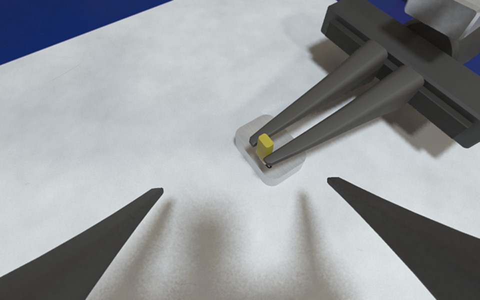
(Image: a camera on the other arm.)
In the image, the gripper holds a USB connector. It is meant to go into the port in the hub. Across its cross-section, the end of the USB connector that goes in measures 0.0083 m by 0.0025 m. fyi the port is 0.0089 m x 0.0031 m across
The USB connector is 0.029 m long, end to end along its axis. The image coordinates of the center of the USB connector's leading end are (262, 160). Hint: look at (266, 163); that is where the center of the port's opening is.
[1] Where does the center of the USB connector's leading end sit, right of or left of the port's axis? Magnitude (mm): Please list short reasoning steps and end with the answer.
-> Bottom at (262, 160), port at (266, 163)
Gap along the axis ≈ 7.3 mm
Pushed straight in, it lands at (261, 164)
Its miss has a component of 4.7 px left
Scale that way ≈ 1.34 px/mm
Offset = 4.7 / 1.34 = 3.5 mm
Answer: 3.5 mm left
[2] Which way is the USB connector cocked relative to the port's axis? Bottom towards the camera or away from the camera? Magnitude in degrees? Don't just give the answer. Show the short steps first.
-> Bottom at (262, 160)
20 mm back along its center line: (264, 146)
If it were straight, that would be at (265, 146)
The difference has a component of 1.0 px towards the camera
At about 1.31 px/mm, that's 1.0 / 1.31 = 0.8 mm
Its back end leans asin(0.8 / 20) = 2° that way, so its bottom points away from the camera
Answer: 2° away
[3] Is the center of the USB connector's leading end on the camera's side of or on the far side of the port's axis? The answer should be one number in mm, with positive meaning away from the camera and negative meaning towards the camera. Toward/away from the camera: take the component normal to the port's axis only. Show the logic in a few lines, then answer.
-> Bottom at (262, 160), port at (266, 163)
Gap along the axis ≈ 7.3 mm
Pushed straight in, it lands at (261, 164)
Its miss has a component of 2.3 px towards the camera
Scale that way ≈ 1.19 px/mm
Offset = 2.3 / 1.19 = 1.9 mm
Answer: -1.9
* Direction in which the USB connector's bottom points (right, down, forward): [0.00, 0.46, 0.89]
